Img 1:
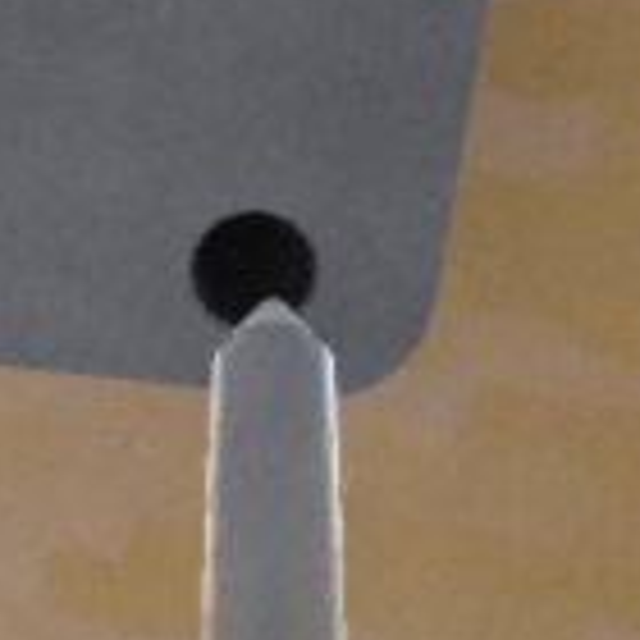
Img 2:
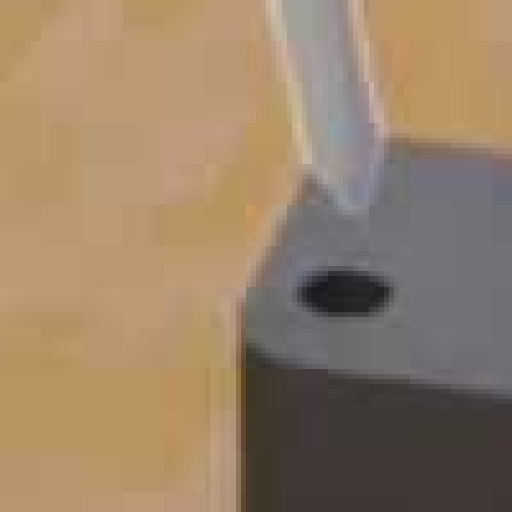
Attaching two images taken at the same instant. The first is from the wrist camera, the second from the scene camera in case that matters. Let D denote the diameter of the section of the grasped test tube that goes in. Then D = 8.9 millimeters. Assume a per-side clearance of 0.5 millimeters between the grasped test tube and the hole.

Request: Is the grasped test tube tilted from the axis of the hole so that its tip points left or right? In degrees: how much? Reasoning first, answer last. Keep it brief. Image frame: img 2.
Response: Tip at [357, 210]
20 mm back along its center line: [323, 52]
If it were straight, that would be at [358, 54]
The difference has a component of 35.0 px left
At about 9.37 px/mm, that's 35.0 / 9.37 = 3.7 mm
Its rear end leans asin(3.7 / 20) = 11° that way, so its tip points right
Answer: 11° right
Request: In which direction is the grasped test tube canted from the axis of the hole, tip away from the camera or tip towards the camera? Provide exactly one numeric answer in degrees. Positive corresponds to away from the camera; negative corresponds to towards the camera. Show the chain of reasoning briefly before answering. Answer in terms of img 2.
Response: If it were straight, the grasped test tube would be seen about 57° from end-on
It's seen about 60° from end-on
Its rear end leans 60 - 57 = 3° away from the camera, so its tip points towards the camera
Answer: -3
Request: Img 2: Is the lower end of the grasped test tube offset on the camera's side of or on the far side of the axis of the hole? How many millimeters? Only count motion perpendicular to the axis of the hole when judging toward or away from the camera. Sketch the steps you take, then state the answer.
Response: Img 2: tip at [357, 210], hole at [345, 291]
Img 1: tip at [273, 311], hole at [253, 273]
Let g be the gap along the axis, d the offset away from img 2's camera, and s the offset to the right in img 2
s ≈ 1.2 mm
In img 2 it looks 8.9 mm out along the axis: 0.83 g + 0.56 d = 8.9
In img 1 it looks 1.4 mm across the axis (right is positive): -0.99 d - 0.1 s = 1.4
Solving: g = 11.8 mm, d = -1.5 mm
Answer: 1.5 mm to the camera's side
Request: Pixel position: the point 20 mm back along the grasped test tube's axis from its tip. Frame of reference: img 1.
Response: [273, 473]
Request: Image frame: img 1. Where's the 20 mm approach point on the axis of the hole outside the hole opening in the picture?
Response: [256, 374]
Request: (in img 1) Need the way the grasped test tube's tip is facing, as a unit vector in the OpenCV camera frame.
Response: [0.00, -0.65, 0.76]
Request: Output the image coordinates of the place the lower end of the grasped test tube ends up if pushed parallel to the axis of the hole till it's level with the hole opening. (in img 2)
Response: [356, 299]
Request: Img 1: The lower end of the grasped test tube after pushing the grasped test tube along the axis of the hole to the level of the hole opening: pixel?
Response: [270, 256]
